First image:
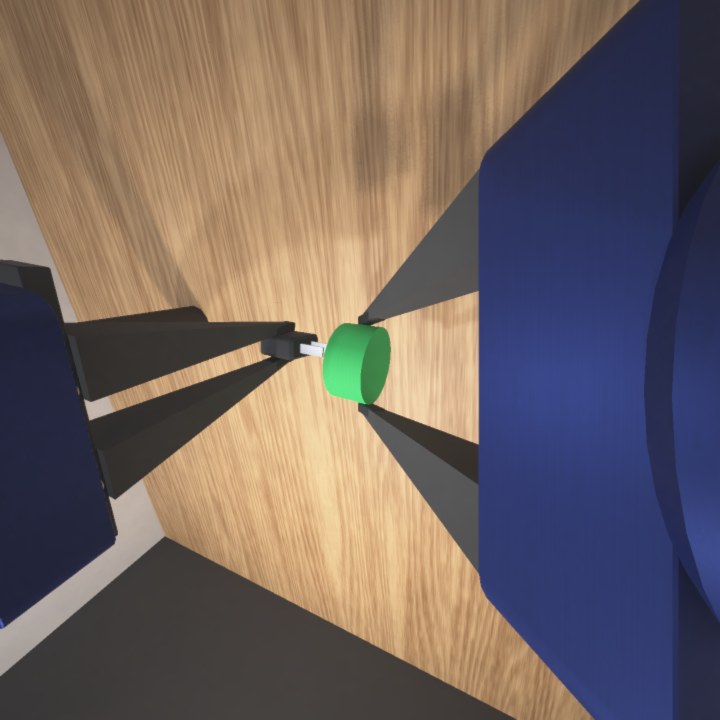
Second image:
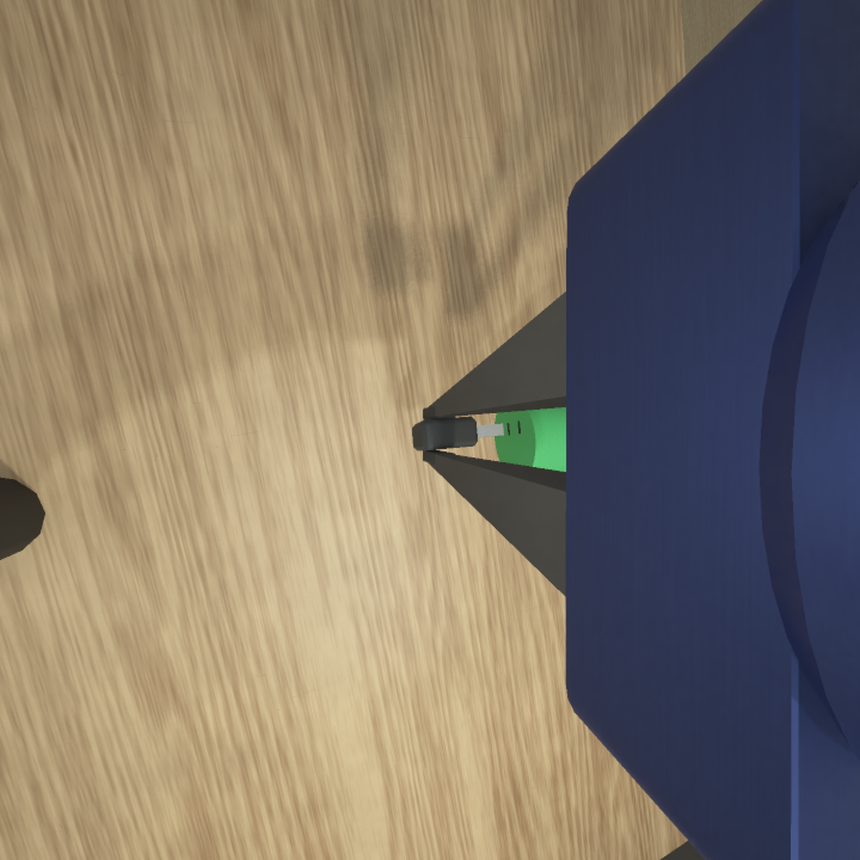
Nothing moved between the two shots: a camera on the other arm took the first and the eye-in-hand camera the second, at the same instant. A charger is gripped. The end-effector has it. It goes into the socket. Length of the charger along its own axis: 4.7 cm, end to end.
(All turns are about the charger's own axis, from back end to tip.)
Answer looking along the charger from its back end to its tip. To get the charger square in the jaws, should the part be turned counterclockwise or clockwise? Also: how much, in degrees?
clockwise, 4°
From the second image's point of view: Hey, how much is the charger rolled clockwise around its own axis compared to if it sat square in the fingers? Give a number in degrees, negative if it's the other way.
-4
